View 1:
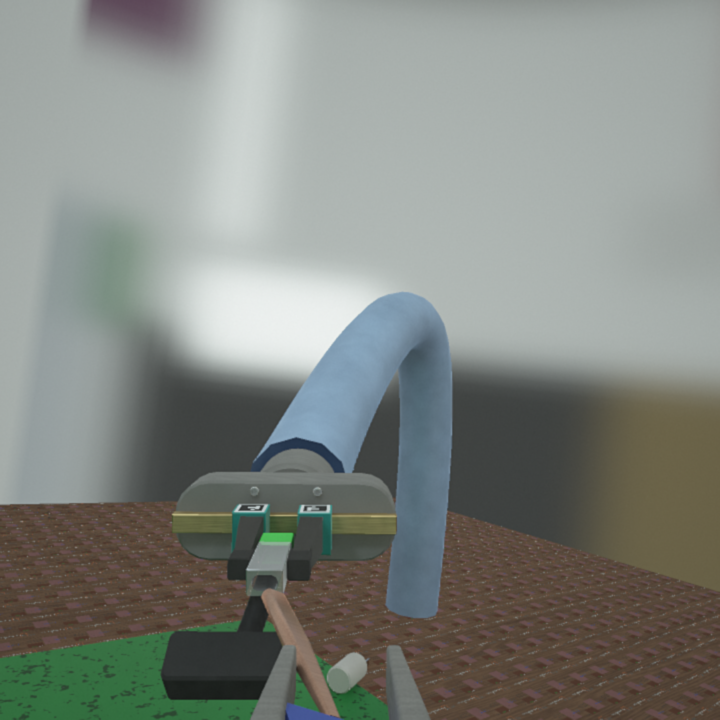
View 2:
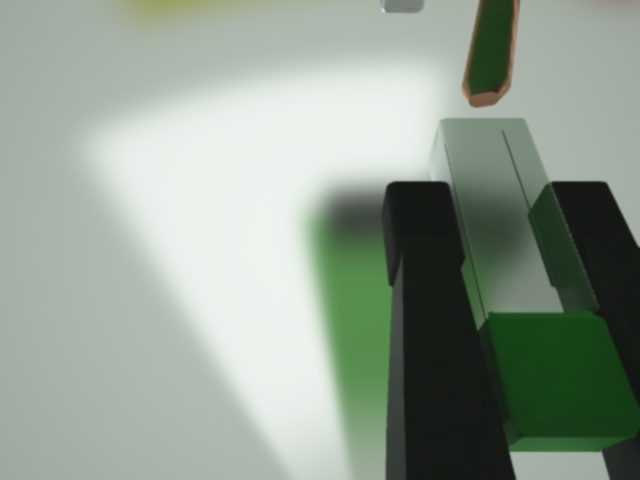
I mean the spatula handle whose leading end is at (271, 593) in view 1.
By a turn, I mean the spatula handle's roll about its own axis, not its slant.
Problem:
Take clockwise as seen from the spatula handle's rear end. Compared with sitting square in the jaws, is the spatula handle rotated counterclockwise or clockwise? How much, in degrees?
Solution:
clockwise, 25 degrees
